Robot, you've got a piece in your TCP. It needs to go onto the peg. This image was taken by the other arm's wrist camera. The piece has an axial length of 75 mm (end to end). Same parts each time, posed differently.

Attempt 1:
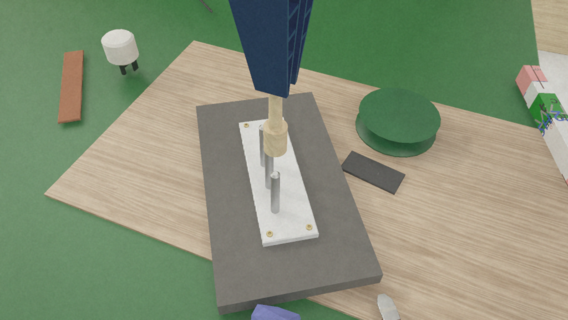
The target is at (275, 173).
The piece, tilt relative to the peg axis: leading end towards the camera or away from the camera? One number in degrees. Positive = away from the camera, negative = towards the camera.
0.0
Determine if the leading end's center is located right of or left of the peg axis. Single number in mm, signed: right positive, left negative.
0
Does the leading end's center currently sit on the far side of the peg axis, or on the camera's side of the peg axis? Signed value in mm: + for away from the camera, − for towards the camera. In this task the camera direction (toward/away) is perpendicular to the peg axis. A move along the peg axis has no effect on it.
0

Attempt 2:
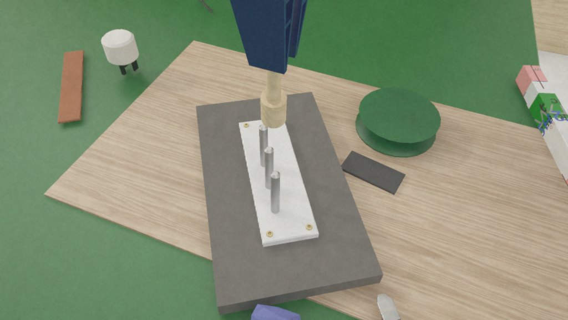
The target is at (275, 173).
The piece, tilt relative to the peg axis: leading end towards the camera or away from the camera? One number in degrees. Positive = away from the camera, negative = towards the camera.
11.4
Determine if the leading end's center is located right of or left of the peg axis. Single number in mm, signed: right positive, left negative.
-1
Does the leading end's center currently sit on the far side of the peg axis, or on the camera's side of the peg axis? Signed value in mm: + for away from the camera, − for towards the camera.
3

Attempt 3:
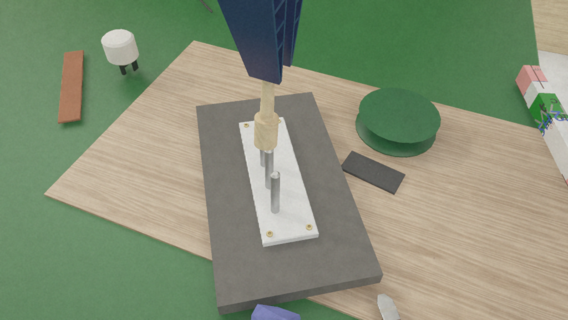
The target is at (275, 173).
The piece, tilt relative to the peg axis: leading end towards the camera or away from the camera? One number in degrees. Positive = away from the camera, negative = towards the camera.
-7.5
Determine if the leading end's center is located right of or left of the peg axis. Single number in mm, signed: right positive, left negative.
-6
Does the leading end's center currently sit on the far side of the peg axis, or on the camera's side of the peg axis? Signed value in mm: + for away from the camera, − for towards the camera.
2

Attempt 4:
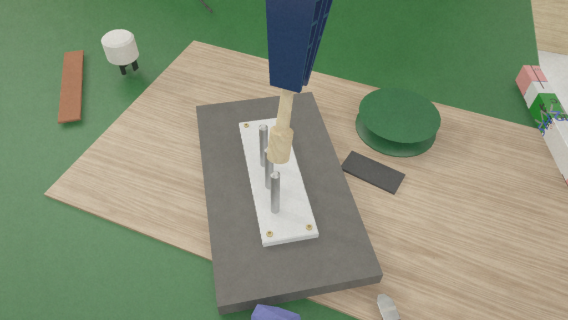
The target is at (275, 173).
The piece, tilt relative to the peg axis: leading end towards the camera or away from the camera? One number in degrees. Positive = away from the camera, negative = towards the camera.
-16.6
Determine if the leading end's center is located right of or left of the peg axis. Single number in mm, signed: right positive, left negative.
2
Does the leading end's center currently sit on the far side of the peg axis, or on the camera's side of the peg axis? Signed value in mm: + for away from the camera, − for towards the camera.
-1

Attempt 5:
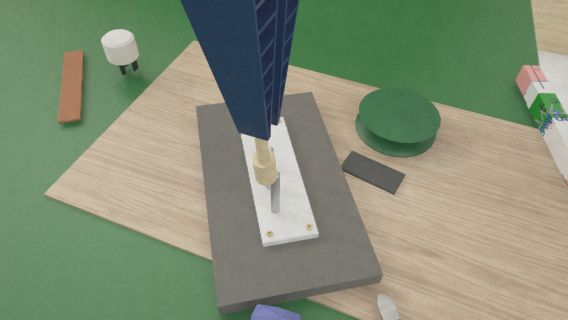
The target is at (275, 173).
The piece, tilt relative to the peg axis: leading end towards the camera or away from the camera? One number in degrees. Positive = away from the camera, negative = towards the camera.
4.3
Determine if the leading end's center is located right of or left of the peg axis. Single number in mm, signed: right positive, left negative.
-6
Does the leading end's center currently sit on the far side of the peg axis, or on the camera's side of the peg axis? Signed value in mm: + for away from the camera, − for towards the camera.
-3

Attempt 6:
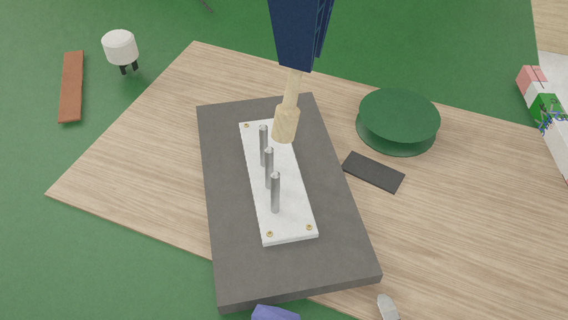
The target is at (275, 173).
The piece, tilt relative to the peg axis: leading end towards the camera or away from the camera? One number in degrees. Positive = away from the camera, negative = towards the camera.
-12.6
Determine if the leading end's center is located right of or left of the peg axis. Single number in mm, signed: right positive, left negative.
4
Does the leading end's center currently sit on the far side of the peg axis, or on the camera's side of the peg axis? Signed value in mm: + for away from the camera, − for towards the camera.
3

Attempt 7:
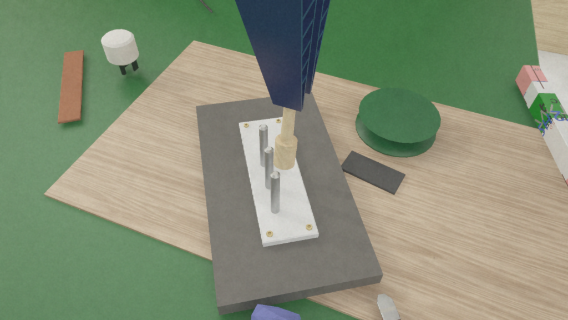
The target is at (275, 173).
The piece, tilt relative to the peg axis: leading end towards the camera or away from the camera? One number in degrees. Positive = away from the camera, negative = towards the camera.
-9.3
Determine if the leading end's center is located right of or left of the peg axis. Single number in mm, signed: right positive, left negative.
5
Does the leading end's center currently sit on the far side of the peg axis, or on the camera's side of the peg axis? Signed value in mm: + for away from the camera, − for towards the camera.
7

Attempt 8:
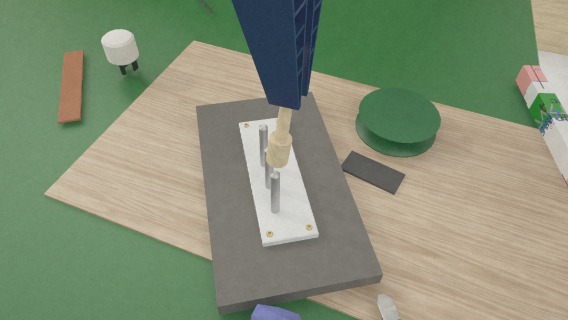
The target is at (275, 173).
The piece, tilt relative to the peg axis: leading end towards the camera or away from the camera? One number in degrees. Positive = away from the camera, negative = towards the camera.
-3.3
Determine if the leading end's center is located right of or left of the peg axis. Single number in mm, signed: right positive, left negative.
1
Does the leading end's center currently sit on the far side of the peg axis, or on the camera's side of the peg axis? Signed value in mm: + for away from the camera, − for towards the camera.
2
